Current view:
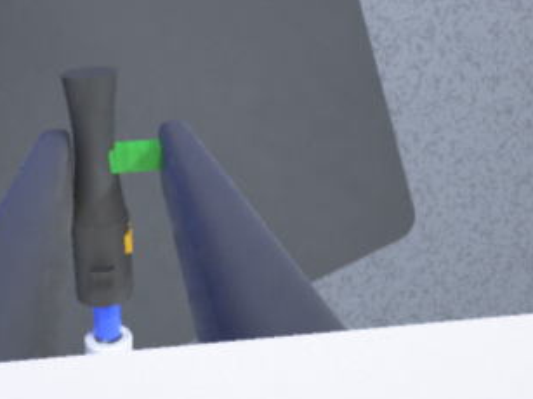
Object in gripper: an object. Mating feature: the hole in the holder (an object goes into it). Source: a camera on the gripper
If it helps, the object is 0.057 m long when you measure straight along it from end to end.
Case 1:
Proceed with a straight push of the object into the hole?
Yes. It's lined up and straight, so guide it straight in.

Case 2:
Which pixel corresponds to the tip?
(108, 333)

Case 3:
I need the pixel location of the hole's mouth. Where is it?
(108, 335)

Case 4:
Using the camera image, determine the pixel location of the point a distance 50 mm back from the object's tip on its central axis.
(91, 108)

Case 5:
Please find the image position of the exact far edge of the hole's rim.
(107, 328)

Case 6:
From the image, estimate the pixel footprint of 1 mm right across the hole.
4.6

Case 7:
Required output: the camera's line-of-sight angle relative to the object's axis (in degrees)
59 deg

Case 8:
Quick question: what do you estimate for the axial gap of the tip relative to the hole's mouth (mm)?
1 mm

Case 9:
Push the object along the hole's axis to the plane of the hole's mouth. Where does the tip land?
(108, 336)
